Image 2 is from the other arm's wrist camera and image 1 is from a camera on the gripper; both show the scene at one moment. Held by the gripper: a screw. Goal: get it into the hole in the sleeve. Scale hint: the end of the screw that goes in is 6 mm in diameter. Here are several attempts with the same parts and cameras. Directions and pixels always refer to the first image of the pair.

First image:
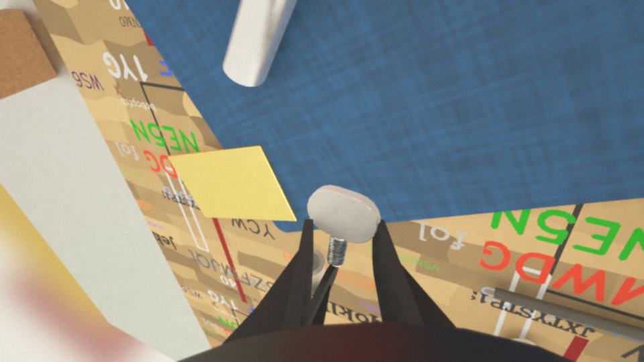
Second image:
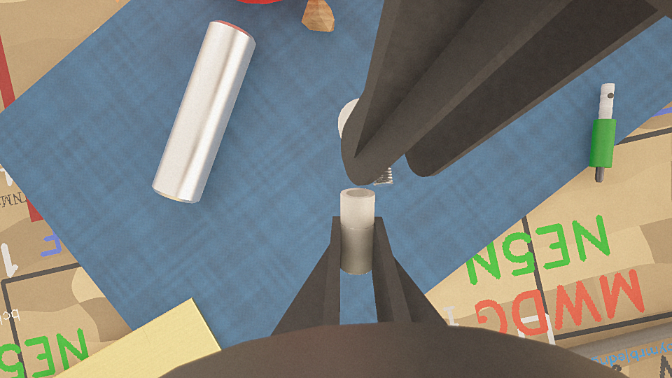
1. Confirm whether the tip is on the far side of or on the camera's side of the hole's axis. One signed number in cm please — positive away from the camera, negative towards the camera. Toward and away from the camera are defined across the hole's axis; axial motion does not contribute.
-0.05
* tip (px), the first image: (335, 260)
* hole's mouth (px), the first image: (310, 261)

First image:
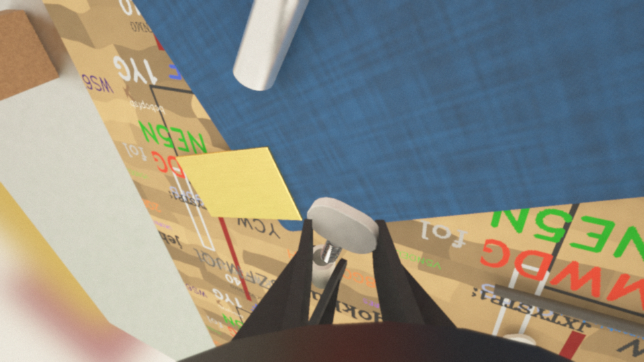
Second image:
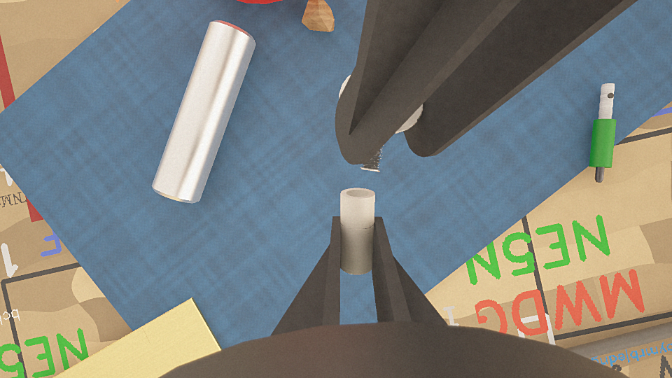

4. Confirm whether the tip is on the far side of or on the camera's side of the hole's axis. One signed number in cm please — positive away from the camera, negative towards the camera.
-0.24
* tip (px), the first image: (328, 256)
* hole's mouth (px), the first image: (321, 257)

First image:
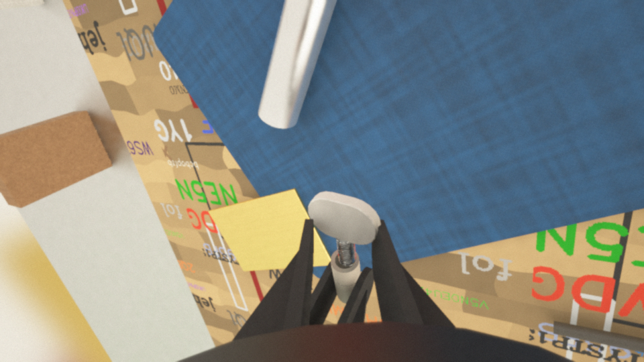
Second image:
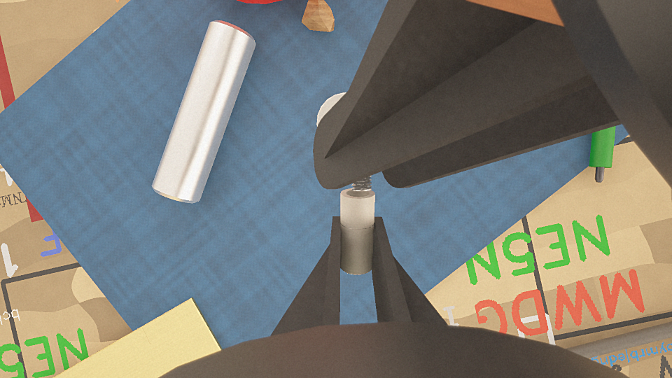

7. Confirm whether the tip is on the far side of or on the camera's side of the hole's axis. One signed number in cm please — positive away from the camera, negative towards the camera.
-0.07
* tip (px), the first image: (347, 259)
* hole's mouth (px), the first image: (344, 259)

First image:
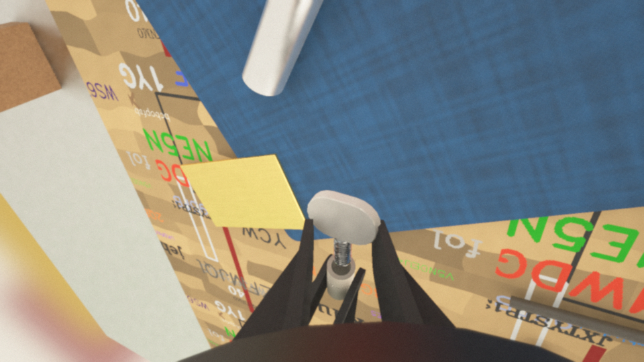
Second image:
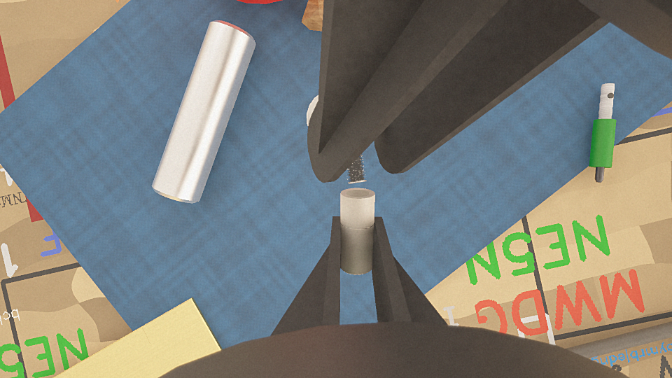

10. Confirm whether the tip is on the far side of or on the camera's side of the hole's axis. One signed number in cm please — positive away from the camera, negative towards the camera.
0.12
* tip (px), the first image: (342, 259)
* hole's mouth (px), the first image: (341, 266)
